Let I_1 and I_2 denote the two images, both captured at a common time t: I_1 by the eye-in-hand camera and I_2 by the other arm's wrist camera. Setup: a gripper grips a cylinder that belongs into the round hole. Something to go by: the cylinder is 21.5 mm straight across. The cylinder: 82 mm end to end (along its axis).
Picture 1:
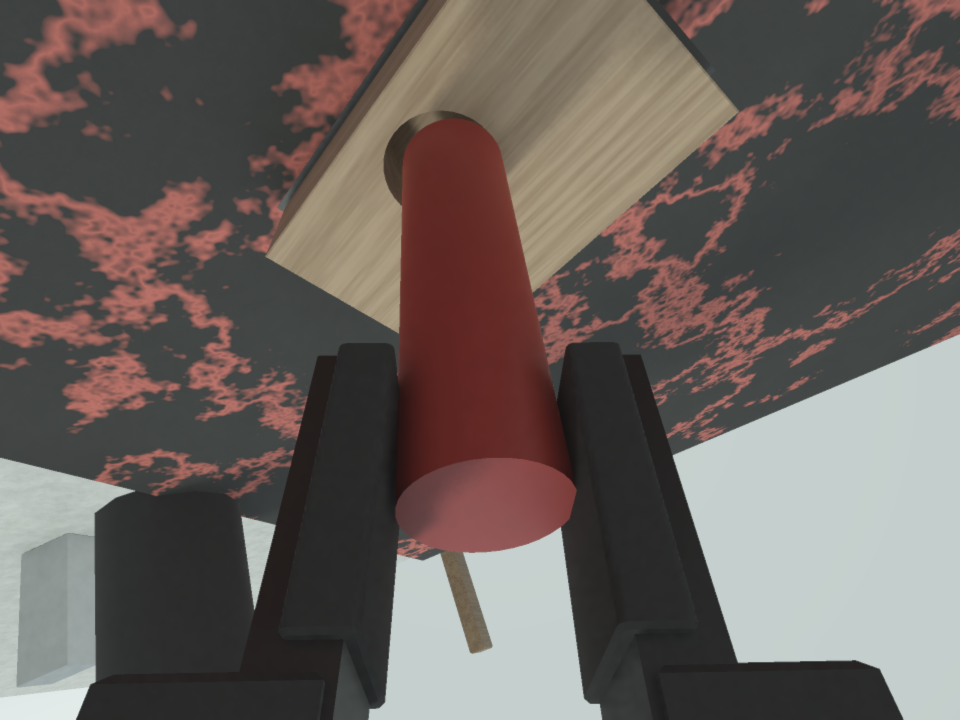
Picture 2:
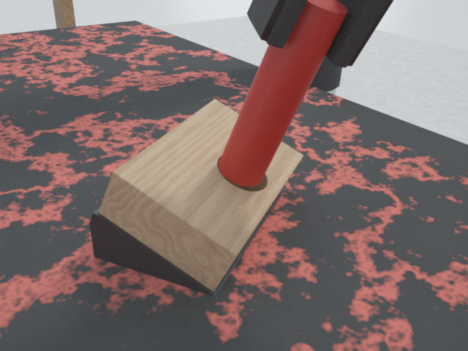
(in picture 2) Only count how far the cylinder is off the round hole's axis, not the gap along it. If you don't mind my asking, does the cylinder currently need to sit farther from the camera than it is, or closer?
farther
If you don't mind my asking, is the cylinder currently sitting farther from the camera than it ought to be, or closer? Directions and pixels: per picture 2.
closer
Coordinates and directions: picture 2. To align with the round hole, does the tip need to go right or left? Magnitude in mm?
1 mm right
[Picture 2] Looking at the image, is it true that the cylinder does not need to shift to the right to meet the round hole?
No
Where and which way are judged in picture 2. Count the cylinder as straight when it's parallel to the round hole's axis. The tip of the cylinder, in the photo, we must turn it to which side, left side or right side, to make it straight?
left
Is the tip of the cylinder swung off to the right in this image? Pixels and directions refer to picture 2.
Yes.
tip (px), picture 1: (453, 168)
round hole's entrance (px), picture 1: (442, 170)
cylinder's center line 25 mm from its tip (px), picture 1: (459, 234)
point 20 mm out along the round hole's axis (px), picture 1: (440, 219)
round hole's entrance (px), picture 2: (242, 171)
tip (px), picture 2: (240, 170)
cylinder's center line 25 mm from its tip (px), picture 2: (260, 127)
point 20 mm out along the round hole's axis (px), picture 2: (261, 139)
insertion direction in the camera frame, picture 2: [-0.40, 0.72, 0.57]
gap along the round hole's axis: 2 mm
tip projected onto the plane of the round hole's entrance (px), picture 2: (239, 173)
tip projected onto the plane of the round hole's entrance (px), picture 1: (453, 164)
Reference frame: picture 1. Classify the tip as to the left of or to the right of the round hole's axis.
right
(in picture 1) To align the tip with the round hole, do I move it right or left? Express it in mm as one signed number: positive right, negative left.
-2
